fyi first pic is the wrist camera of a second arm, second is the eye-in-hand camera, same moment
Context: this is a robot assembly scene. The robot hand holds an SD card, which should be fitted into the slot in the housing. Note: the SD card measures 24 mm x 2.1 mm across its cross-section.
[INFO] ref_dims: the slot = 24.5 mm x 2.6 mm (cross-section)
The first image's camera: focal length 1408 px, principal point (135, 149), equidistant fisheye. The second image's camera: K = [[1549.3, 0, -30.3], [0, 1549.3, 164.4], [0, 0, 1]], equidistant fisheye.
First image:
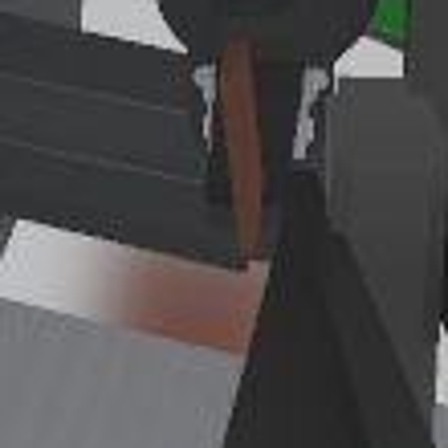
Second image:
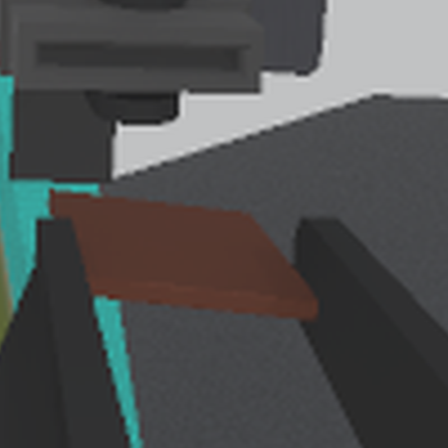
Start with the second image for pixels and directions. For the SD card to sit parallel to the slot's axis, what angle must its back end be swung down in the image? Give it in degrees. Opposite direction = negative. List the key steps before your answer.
Leading end at (149, 209)
30 mm back along its center line: (199, 292)
If it were straight, that would be at (188, 293)
The difference has a component of 0.7 px up in the image
At about 9.58 px/mm, that's 0.7 / 9.58 = 0.1 mm
Its back end leans asin(0.1 / 30) = 0° that way
Answer: 0
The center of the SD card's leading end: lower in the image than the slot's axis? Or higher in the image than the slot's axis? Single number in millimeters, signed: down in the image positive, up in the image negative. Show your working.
Leading end at (149, 209), slot at (140, 58)
Gap along the axis ≈ 8.6 mm
Pushed straight in, it lands at (140, 189)
Its miss has a component of 130.9 px down in the image
Scale that way ≈ 8.05 px/mm
Offset = 130.9 / 8.05 = 16.3 mm
Answer: 16.3
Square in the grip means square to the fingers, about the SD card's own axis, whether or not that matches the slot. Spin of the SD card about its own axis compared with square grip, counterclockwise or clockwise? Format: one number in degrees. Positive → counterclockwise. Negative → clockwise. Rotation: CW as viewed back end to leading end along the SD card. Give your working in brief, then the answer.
Across its leading end, its midline runs from (48, 197) to (247, 220)
Square in the fingers, that would run from (47, 210) to (248, 207)
So it's rolled about 8° clockwise
Answer: -8
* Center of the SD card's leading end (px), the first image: (237, 169)
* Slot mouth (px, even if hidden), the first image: (367, 196)
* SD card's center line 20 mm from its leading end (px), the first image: (244, 124)
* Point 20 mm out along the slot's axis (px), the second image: (164, 93)
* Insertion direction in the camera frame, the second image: [-0.02, -0.25, 0.97]
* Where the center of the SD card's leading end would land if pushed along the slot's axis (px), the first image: (234, 189)
